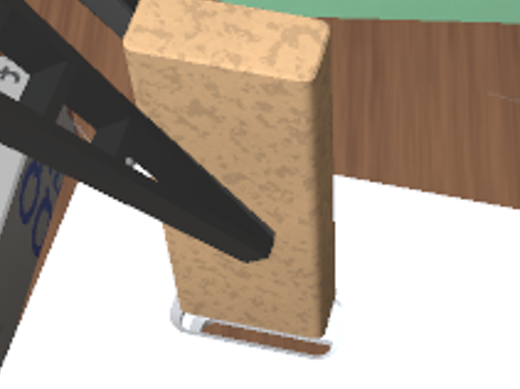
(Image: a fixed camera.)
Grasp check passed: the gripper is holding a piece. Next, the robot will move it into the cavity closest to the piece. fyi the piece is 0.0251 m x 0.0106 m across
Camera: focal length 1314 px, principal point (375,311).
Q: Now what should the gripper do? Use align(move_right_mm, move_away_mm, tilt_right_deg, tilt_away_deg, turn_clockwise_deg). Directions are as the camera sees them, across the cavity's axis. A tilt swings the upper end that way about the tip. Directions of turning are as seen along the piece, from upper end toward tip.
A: align(0.3, 0.0, 0, 0, 0)
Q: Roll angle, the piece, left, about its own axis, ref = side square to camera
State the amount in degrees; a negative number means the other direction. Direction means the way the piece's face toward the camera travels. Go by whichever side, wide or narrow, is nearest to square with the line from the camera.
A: 20.7
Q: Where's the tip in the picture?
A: (258,300)
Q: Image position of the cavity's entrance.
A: (260,308)
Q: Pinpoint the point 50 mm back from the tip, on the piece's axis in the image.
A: (235,109)
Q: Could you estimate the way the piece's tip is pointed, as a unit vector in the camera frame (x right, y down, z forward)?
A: [-0.02, 0.51, 0.86]
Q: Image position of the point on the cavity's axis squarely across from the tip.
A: (260,300)
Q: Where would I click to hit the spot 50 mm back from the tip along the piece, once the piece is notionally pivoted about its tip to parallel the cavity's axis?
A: (236,111)
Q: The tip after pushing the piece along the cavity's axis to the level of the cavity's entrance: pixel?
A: (259,308)
